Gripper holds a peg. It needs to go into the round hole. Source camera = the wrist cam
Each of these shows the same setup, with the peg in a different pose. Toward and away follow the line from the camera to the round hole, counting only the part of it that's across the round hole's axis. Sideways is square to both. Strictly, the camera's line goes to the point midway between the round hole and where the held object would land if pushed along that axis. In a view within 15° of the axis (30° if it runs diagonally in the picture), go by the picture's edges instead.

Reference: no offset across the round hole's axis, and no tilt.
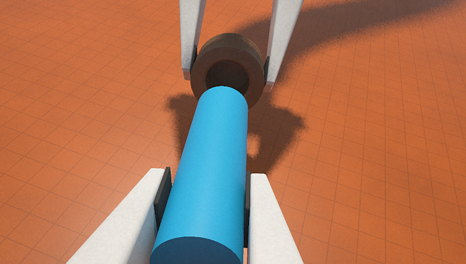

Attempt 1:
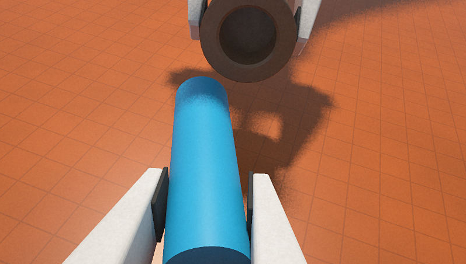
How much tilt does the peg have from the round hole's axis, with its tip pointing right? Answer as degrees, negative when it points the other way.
-9

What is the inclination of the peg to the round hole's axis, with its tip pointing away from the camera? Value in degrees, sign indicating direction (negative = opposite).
-4
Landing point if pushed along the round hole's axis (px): [202, 97]
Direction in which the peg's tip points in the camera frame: [-0.08, -0.61, 0.78]

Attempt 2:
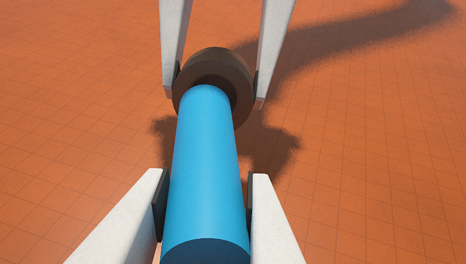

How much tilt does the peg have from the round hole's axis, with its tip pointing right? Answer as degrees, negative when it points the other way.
-7

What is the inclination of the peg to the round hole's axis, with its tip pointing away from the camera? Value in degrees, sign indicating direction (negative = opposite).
-4
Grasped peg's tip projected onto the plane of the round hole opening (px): [207, 99]
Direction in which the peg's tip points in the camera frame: [-0.06, -0.55, 0.83]

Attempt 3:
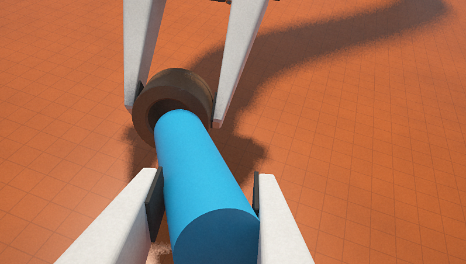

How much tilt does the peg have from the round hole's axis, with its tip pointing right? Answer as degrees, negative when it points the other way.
-13

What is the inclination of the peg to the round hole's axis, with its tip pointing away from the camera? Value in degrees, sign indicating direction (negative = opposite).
17
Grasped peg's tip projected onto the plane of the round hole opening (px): [184, 118]
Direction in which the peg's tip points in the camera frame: [-0.25, -0.35, 0.90]

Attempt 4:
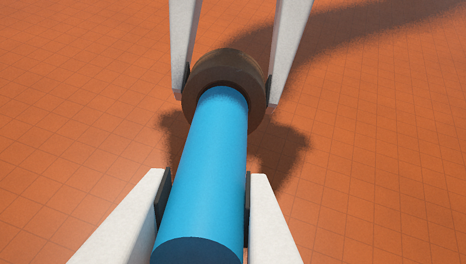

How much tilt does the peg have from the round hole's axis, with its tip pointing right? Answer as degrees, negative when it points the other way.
0

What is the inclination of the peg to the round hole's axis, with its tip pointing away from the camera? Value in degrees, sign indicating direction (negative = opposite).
0
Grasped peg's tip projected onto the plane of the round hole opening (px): [223, 106]
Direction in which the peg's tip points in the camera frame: [0.07, -0.54, 0.84]

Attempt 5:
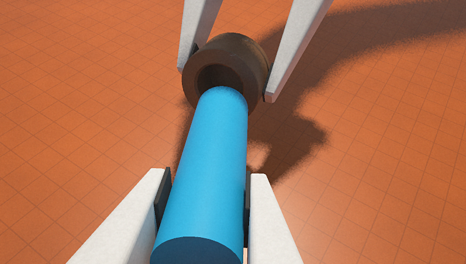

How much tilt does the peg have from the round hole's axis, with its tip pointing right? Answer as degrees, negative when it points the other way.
-11

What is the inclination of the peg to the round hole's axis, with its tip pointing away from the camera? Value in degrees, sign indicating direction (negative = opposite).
10
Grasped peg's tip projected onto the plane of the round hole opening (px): [230, 98]
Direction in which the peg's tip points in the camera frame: [0.07, -0.54, 0.84]
